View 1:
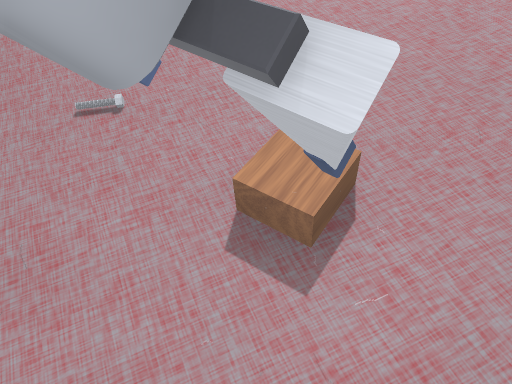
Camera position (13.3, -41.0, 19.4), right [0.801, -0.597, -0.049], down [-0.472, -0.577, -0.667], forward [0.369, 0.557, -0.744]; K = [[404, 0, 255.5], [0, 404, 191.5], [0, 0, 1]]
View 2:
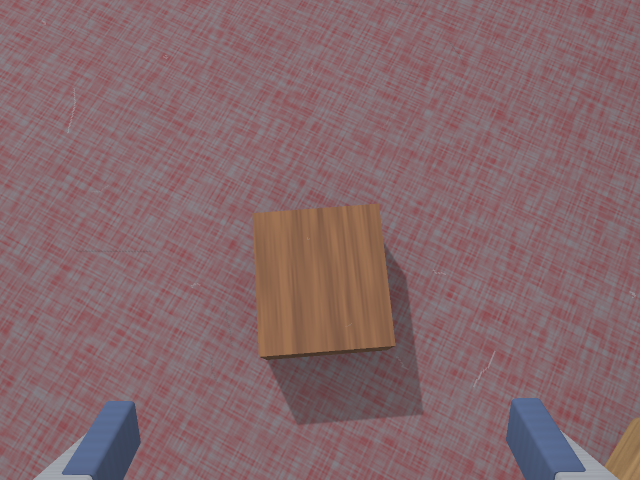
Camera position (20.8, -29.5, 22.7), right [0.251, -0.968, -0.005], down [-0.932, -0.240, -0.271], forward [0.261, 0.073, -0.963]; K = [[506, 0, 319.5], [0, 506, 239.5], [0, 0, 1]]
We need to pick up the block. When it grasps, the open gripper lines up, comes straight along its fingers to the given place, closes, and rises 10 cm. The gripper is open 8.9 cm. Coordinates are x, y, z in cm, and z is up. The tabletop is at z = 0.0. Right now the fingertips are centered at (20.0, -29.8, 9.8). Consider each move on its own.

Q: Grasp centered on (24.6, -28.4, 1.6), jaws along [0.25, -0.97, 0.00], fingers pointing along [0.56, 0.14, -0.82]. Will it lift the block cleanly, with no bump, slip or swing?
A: Yes.

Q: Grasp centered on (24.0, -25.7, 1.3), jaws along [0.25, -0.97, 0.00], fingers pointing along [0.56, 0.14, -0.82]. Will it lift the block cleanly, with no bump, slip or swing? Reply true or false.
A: false

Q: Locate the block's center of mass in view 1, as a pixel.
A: (297, 181)

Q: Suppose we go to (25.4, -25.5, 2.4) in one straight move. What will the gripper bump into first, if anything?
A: The block

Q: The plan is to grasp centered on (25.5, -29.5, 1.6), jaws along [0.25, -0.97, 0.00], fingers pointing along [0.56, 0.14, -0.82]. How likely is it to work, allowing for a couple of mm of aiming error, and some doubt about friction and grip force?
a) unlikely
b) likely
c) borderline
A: b

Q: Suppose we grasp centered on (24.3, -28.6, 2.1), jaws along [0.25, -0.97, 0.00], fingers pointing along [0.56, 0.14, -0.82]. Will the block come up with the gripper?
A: Yes.

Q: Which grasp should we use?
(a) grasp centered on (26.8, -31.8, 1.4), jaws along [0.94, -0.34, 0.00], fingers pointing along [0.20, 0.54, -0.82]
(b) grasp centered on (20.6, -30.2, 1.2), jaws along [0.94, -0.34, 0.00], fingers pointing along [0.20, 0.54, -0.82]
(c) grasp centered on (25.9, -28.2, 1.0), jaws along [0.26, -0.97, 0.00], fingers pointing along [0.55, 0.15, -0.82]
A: (c)

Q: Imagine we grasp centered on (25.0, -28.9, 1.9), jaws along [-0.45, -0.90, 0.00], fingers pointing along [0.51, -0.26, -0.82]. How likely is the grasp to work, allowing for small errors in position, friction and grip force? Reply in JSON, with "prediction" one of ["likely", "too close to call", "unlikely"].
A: {"prediction": "likely"}

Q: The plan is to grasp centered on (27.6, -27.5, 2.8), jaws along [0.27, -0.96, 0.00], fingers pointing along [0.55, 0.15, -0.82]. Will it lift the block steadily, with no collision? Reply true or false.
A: true
